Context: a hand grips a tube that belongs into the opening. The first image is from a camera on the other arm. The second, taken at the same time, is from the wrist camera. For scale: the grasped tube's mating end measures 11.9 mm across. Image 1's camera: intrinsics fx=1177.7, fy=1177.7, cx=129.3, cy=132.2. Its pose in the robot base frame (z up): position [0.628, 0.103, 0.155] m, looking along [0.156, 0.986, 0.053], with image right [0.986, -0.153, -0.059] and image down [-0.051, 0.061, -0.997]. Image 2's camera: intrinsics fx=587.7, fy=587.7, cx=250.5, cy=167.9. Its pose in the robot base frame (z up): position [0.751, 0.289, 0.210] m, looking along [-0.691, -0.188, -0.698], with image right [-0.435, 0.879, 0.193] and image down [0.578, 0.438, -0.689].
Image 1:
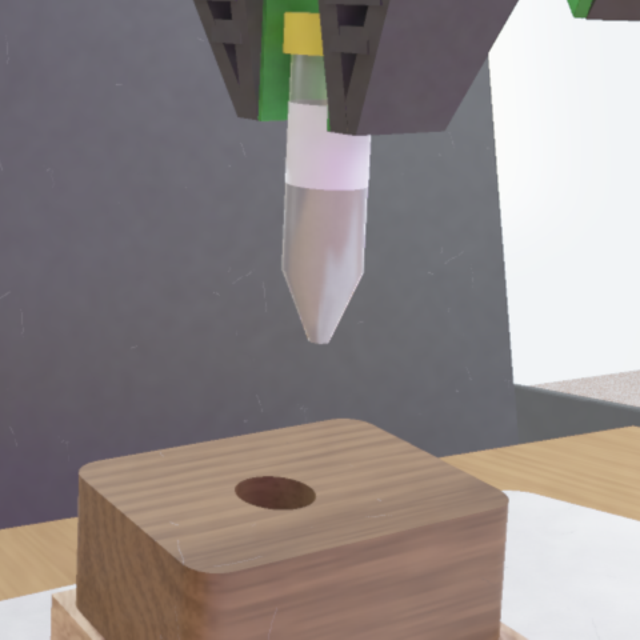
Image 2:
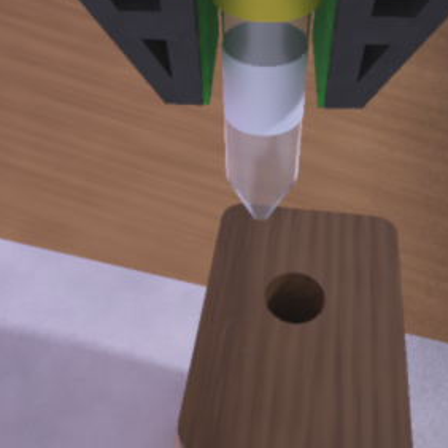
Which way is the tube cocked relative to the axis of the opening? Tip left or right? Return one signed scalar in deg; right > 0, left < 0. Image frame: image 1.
0.0
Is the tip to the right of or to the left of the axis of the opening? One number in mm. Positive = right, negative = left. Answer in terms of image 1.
+5.5
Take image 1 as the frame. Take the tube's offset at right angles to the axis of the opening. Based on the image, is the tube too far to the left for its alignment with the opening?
No
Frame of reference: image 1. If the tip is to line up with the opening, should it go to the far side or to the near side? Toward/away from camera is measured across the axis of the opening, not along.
Far side
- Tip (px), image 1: (318, 340)
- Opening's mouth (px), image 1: (275, 492)
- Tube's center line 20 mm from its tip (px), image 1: (325, 208)
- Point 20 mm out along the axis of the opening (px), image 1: (280, 369)
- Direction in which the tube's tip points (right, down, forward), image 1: [-0.03, 0.99, 0.11]
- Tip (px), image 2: (260, 214)
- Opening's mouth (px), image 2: (294, 297)
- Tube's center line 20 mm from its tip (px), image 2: (262, 129)
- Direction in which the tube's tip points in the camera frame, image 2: [-0.01, 0.72, 0.69]
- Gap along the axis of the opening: 26.5 mm
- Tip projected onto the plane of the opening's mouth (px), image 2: (258, 297)
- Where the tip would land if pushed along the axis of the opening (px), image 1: (310, 510)
